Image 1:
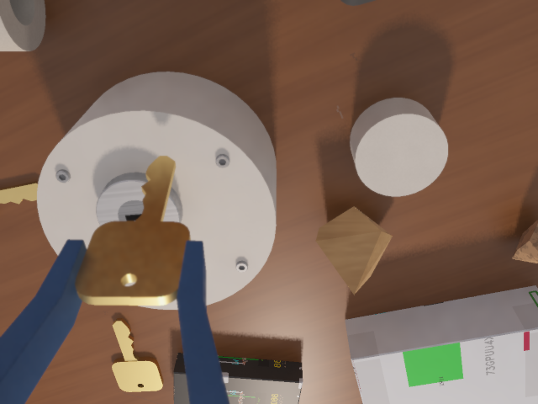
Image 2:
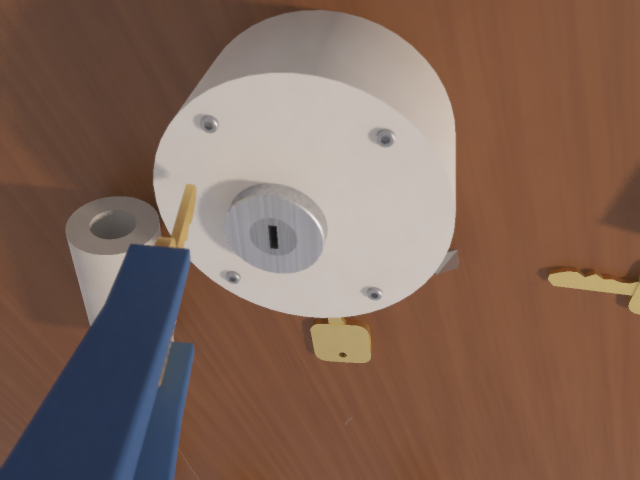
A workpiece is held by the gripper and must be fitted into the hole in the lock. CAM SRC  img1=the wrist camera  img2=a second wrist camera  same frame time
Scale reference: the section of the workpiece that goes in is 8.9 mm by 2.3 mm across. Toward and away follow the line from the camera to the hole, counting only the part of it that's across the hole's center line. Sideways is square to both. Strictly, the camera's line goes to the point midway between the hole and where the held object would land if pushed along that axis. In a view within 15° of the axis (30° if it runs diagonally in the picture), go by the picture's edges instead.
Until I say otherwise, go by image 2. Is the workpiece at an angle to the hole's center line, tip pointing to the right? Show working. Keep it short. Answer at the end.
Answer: Tip at (192, 190)
20 mm back along its center line: (180, 235)
If it were straight, that would be at (167, 234)
The difference has a component of 11.9 px to the right
At about 3.84 px/mm, that's 11.9 / 3.84 = 3.1 mm
Its back end leans asin(3.1 / 20) = 9° that way, so its tip points to the left
Answer: No
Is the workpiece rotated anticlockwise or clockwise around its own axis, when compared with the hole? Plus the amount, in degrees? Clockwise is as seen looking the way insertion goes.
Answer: 7 degrees clockwise
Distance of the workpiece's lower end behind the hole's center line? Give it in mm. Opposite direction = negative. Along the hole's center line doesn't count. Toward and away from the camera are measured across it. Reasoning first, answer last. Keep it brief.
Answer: Image 2: tip at (192, 190), hole at (273, 237)
Image 1: tip at (163, 158), hole at (138, 217)
Let g be the gap along the axis, d the offset away from image 2's camera, and s the offset to the right in image 2
s ≈ -27.4 mm
In image 2 it looks -5.1 mm out along the axis: 0.69 g + 0.72 d + 0.08 s = -5.1
In image 1 it looks 0.1 mm across the axis (right is positive): -0.99 d + 0.15 s = 0.1
Solving: g = 0.2 mm, d = -4.3 mm
Answer: -4.3
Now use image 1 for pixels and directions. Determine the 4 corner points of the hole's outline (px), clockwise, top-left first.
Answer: (124, 215), (149, 213), (151, 219), (126, 221)
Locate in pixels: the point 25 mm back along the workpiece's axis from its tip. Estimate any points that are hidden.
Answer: (150, 206)
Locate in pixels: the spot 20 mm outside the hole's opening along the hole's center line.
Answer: (123, 249)
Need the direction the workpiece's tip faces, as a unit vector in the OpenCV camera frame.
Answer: [0.00, -0.66, 0.75]
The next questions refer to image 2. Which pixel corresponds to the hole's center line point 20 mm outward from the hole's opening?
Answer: (256, 283)
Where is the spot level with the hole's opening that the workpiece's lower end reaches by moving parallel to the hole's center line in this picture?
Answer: (192, 189)
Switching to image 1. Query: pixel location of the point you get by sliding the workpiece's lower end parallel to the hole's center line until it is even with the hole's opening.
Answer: (164, 158)
